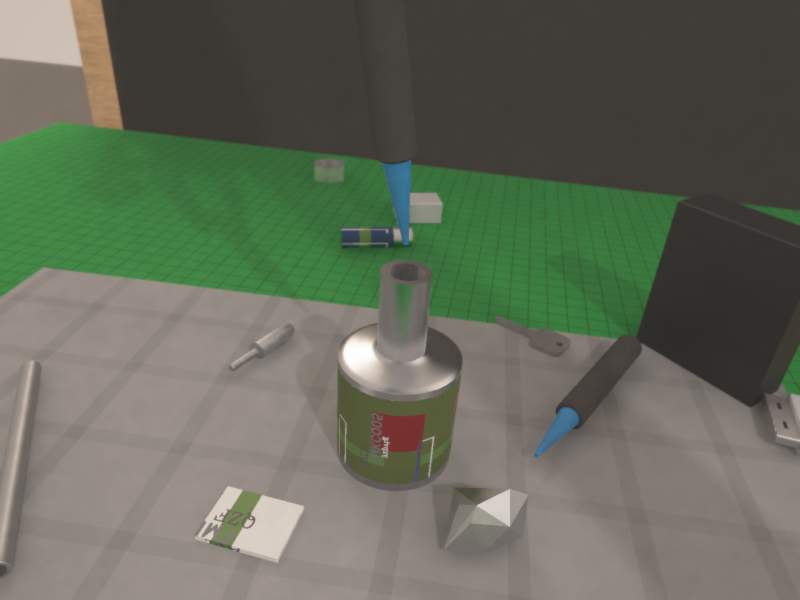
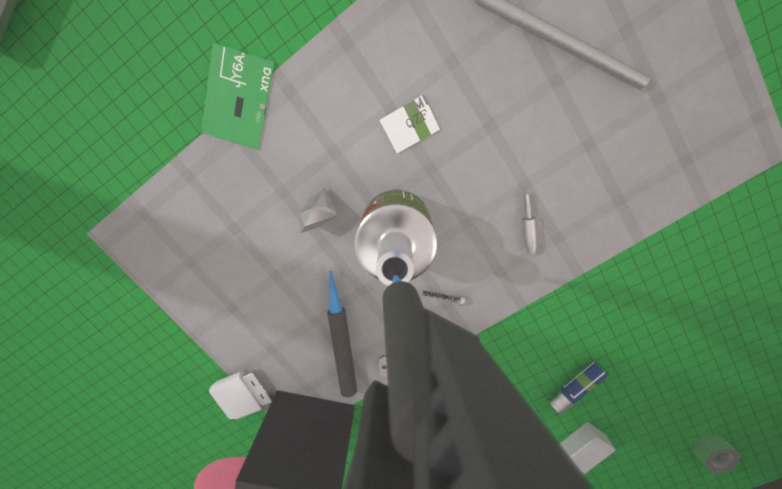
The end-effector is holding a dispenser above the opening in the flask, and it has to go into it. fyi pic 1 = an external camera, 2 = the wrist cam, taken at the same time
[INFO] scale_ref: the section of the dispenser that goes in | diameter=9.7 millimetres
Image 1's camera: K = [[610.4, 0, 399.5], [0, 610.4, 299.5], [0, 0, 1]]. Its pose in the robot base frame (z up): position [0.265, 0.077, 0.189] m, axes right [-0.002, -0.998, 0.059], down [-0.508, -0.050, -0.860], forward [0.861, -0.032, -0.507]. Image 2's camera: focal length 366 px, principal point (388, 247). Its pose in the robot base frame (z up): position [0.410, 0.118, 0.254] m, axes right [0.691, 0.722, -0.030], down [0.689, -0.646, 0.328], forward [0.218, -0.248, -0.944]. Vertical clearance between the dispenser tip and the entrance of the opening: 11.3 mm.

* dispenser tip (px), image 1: (405, 243)
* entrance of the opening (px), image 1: (406, 271)
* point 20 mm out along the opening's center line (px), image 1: (410, 220)
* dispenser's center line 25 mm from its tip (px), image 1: (398, 177)
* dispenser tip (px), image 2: (395, 277)
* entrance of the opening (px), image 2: (394, 269)
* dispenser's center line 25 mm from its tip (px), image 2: (399, 292)
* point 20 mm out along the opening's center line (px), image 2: (394, 286)
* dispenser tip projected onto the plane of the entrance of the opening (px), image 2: (395, 267)
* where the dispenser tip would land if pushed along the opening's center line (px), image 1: (403, 272)
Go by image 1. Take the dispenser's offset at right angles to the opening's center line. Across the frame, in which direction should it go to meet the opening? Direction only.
right
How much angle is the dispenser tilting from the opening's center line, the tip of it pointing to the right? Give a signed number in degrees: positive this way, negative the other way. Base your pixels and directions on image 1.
9.2
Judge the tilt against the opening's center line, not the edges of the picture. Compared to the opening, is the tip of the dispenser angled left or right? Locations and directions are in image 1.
Right.
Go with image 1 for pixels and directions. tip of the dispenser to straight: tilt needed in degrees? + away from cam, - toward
-4.8°
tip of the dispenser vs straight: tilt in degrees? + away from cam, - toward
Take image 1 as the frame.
+4.8°
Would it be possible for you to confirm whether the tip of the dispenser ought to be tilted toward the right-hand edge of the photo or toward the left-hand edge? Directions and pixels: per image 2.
It ought to be tilted toward the right-hand edge.
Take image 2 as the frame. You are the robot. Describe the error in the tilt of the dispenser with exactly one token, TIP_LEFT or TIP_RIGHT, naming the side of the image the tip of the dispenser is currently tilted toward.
TIP_LEFT
